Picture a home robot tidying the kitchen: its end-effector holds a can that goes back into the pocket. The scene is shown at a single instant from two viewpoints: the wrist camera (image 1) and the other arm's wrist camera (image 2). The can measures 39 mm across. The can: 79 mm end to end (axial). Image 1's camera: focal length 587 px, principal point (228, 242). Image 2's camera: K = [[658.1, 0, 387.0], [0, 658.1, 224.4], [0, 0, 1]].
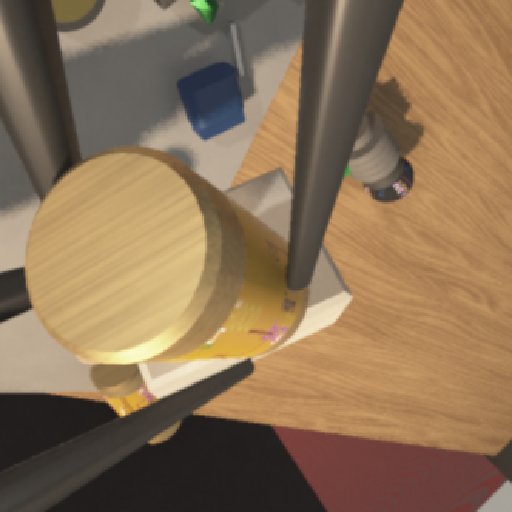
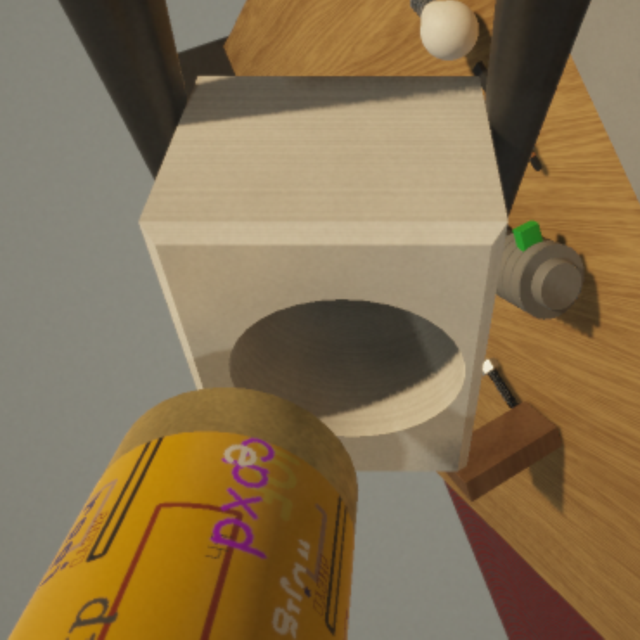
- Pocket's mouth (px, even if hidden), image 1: (213, 265)
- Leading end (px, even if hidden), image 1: (246, 291)
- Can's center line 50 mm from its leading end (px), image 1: (179, 270)
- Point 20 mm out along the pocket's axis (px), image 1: (211, 244)
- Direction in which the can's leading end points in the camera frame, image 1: [0.32, 0.17, 0.93]
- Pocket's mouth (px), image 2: (347, 376)
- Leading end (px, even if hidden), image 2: (240, 478)
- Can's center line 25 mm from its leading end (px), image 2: (196, 622)
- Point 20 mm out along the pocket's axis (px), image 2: (341, 485)
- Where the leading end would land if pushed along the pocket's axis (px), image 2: (255, 388)
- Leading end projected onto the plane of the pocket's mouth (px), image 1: (245, 305)

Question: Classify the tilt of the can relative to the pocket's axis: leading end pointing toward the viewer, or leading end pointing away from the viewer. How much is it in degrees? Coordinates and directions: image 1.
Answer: Away, 9°

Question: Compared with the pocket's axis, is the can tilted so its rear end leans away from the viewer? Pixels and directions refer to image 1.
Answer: No

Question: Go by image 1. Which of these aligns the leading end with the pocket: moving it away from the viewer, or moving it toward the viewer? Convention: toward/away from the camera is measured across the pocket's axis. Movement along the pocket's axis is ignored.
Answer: Away

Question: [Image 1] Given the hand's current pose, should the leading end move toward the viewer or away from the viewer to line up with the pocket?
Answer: Away

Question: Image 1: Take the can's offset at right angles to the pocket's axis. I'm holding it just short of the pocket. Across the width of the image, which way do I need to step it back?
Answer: To the left.

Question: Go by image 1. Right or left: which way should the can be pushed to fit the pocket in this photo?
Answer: It should be pushed to the left.

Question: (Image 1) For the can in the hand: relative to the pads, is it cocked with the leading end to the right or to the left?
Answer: Right

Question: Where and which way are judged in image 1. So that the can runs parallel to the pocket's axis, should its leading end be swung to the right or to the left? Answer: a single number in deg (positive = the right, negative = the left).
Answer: -19

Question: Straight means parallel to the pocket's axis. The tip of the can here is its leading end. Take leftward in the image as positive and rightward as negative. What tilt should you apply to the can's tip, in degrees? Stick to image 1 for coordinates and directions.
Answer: 19°

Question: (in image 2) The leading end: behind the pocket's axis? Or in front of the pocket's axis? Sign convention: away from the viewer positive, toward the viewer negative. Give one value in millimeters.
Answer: 6.5

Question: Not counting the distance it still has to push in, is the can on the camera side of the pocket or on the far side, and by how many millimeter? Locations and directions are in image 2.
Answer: On the far side, 6.5 mm.

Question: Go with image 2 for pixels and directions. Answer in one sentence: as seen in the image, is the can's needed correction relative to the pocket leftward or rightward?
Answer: Its needed correction is rightward.

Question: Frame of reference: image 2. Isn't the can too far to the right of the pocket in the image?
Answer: No
